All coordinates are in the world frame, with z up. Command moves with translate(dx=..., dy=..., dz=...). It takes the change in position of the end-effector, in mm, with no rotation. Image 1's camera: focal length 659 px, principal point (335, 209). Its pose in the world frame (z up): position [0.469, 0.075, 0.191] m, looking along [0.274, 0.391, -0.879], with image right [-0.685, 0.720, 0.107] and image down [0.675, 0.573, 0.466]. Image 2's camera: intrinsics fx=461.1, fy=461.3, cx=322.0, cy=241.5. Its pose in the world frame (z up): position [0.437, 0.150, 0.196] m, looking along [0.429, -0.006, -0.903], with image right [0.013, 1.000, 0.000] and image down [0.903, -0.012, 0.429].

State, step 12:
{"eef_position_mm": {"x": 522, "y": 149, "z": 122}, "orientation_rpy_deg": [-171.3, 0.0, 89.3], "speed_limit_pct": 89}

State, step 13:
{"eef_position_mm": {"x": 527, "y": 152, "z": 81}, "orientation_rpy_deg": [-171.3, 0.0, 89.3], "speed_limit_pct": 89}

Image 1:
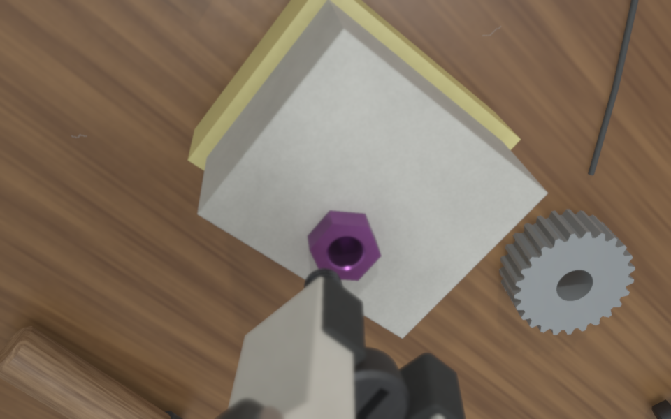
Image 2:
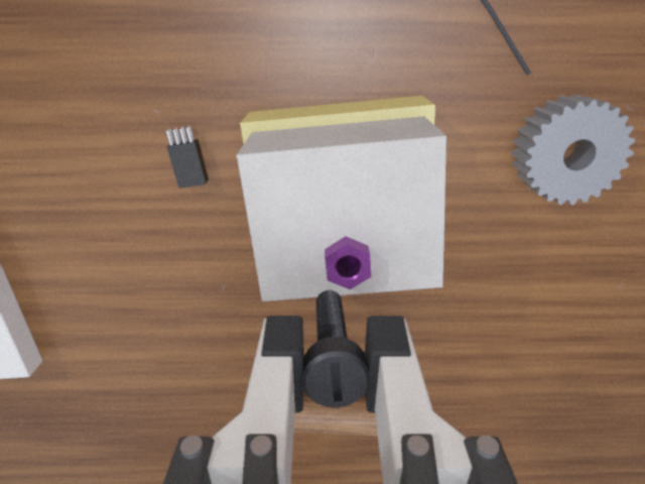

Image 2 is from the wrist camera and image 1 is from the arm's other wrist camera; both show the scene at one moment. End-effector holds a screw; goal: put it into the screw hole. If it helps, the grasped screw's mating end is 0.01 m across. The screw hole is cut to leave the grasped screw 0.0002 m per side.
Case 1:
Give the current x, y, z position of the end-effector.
{"x": 527, "y": 152, "z": 81}
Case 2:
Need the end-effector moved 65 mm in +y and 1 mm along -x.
translate(dx=-1, dy=65, dz=0)
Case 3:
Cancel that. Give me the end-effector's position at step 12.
{"x": 522, "y": 149, "z": 122}
